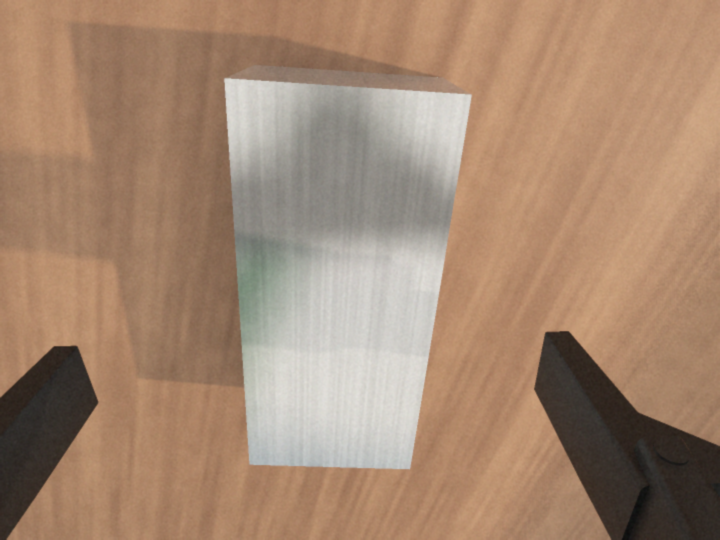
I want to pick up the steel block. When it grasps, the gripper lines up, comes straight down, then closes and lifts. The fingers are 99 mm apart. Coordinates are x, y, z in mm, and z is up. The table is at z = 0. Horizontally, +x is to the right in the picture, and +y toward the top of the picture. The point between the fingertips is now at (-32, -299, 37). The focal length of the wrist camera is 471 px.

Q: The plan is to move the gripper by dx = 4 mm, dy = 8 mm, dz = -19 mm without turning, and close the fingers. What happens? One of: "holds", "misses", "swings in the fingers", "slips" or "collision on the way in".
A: holds

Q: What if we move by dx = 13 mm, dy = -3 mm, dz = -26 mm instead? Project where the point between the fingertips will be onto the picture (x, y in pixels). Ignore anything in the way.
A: (368, 312)

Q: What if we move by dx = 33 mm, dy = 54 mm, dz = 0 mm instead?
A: (494, 111)

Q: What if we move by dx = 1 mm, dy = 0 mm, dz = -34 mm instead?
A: (324, 291)

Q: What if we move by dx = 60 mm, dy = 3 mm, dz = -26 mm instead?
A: (546, 293)

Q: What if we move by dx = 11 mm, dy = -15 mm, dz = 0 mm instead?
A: (366, 417)

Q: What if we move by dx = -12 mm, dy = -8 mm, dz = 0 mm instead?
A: (262, 395)
